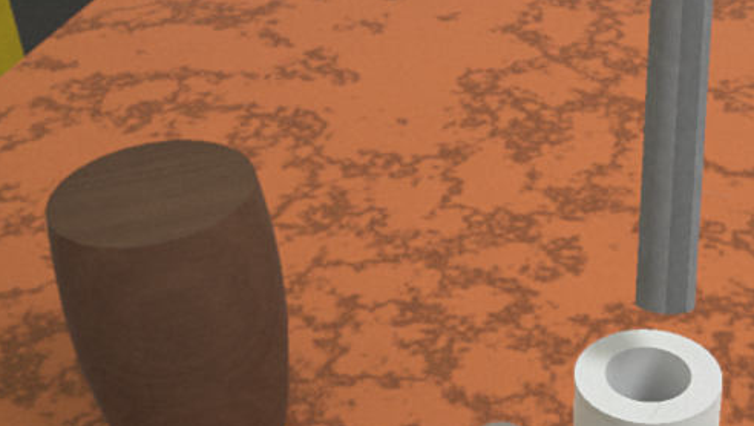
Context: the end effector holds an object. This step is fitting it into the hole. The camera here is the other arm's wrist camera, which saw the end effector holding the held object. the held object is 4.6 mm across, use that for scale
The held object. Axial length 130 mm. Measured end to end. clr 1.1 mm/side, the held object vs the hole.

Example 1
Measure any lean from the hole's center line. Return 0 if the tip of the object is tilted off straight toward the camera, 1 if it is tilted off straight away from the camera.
0
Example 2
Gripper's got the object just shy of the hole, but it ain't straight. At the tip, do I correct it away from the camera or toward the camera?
Away
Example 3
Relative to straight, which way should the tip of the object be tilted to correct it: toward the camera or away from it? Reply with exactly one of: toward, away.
away
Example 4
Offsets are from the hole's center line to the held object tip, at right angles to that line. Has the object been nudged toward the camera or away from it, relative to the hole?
Away from it
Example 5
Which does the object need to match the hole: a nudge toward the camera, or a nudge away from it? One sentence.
It needs a nudge toward the camera.
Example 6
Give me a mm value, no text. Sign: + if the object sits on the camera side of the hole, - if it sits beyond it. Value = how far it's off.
-1.5
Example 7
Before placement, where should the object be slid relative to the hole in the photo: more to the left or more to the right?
It should be slid more to the left.
